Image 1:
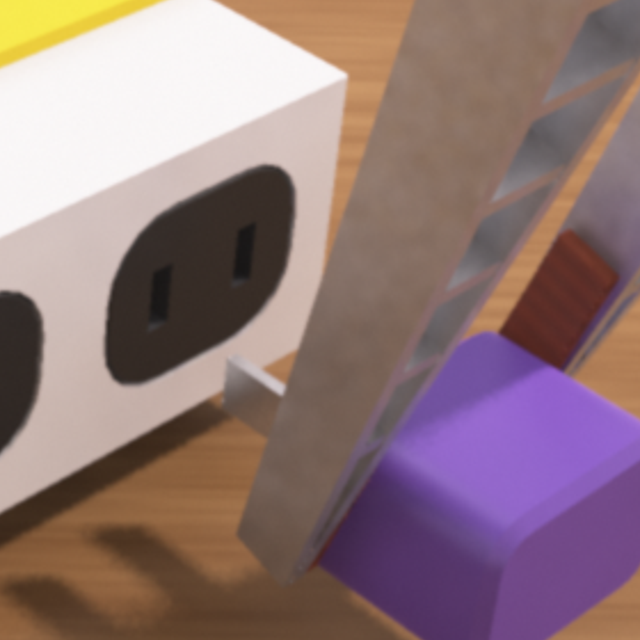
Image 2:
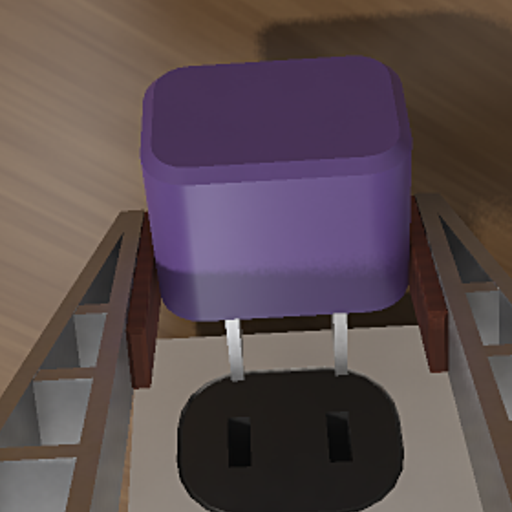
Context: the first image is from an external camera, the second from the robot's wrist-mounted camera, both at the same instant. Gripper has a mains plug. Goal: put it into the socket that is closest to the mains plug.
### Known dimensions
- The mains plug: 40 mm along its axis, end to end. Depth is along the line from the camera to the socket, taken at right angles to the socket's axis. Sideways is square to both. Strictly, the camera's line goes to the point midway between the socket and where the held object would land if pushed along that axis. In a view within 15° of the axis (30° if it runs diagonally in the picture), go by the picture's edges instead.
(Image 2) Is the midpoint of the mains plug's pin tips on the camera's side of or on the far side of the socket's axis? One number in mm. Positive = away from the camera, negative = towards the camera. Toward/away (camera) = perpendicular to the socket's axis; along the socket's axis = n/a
+4

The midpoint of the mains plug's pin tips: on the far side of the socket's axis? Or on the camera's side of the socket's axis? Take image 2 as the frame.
far side

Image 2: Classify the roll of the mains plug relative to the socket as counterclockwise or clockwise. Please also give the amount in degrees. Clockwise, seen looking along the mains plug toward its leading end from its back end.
0°

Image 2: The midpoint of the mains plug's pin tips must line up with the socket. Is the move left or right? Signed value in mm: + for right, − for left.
-1

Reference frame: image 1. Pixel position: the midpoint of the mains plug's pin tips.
(269, 355)

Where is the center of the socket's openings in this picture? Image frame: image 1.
(202, 276)

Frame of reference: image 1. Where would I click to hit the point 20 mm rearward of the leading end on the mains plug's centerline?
(414, 452)

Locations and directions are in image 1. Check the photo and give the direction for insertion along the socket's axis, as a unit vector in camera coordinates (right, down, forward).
[-0.67, -0.40, 0.63]

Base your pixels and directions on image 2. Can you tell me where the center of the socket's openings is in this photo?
(289, 439)

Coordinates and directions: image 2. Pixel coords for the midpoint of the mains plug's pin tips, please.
(288, 359)

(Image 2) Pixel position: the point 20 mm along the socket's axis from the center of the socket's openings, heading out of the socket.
(282, 334)

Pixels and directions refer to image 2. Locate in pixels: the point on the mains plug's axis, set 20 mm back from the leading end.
(281, 246)

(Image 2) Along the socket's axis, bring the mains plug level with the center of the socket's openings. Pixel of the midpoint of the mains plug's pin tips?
(292, 414)

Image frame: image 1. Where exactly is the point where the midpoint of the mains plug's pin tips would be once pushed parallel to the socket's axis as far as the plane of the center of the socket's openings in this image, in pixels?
(196, 307)
